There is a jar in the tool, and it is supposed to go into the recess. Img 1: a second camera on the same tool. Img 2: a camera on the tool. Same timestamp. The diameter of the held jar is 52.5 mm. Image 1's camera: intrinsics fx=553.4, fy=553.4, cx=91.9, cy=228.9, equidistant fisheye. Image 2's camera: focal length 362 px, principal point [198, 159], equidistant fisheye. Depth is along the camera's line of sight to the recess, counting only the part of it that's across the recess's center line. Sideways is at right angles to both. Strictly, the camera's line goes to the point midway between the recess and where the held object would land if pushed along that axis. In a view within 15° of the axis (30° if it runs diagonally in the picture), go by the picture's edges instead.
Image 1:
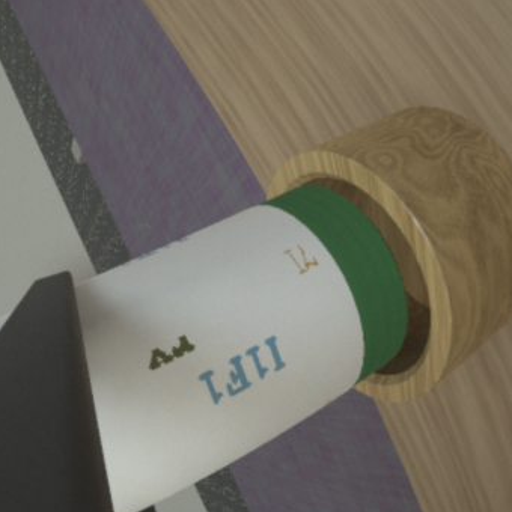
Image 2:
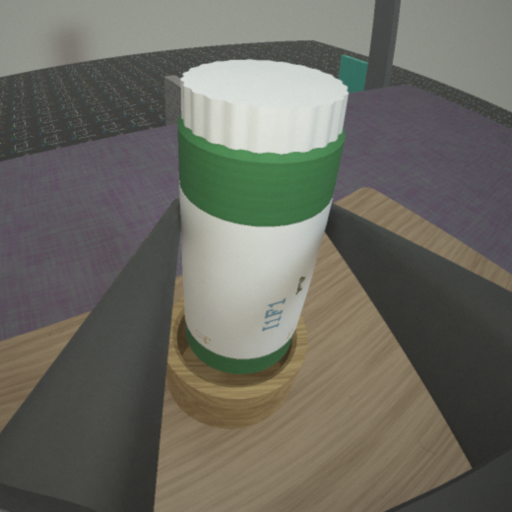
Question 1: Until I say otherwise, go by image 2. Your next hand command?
It's lined up and straight, so guide it straight in.
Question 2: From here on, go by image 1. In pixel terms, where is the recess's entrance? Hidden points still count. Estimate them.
[344, 283]
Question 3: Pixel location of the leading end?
[339, 276]
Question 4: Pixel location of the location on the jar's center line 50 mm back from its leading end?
[179, 362]
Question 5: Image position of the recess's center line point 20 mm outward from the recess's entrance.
[286, 316]
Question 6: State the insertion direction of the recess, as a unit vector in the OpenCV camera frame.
[0.90, -0.37, 0.22]
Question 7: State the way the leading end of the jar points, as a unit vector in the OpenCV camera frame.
[0.90, -0.37, 0.22]
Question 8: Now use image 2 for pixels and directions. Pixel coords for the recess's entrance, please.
[235, 332]
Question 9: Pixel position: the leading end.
[239, 330]
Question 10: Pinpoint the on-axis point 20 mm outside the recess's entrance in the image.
[238, 308]
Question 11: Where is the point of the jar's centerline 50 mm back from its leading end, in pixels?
[248, 260]
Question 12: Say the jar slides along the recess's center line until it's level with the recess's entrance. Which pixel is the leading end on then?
[239, 330]
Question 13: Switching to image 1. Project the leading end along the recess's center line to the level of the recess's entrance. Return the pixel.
[340, 275]
